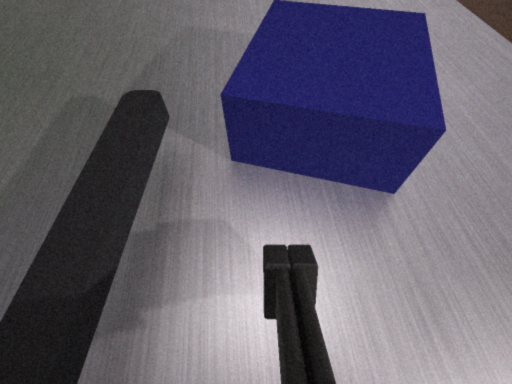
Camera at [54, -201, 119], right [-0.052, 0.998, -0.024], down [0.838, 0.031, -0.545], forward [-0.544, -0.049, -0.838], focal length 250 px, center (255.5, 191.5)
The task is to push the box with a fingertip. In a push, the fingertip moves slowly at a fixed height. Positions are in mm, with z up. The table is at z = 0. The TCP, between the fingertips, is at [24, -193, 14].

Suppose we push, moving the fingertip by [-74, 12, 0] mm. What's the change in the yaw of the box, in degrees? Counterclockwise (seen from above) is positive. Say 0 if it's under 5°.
0
